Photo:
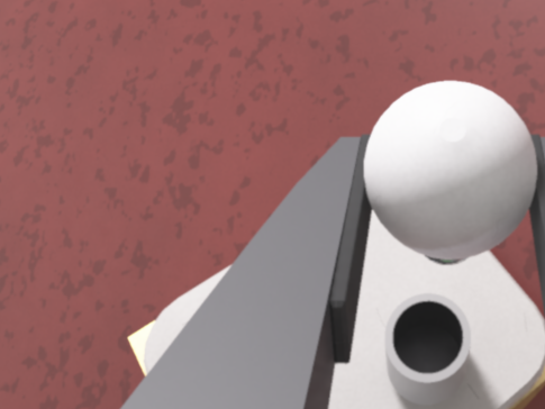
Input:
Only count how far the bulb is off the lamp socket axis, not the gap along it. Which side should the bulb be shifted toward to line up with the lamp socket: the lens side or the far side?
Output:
the lens side
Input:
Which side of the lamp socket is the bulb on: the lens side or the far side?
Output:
the far side
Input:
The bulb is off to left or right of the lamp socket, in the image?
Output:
Right
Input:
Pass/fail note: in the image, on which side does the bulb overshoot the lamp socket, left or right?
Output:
Right
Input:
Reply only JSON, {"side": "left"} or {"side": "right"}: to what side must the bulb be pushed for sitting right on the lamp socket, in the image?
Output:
{"side": "left"}
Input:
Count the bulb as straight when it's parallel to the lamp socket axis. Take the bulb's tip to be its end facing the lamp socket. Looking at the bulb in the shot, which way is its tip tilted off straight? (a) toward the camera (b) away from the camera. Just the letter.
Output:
b
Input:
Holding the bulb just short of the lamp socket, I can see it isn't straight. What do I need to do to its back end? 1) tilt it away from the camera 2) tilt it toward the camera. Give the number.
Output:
1
